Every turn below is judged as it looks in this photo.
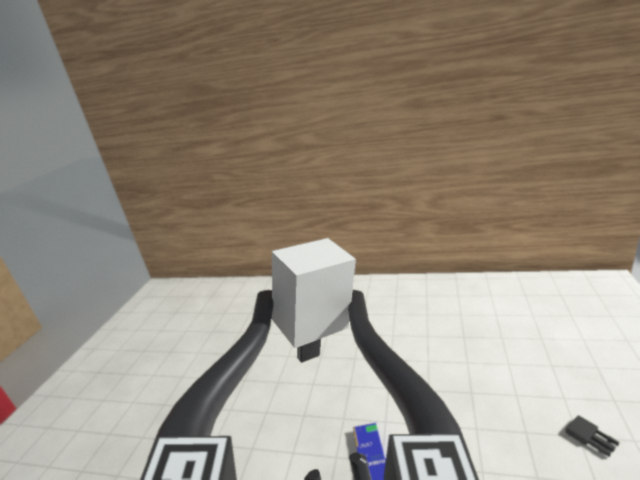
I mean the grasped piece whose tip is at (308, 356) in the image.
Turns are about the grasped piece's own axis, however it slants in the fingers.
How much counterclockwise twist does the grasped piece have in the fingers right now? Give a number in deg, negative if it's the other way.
30.5

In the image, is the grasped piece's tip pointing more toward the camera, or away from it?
Away

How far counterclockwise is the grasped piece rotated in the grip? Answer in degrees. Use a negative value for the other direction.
30.5
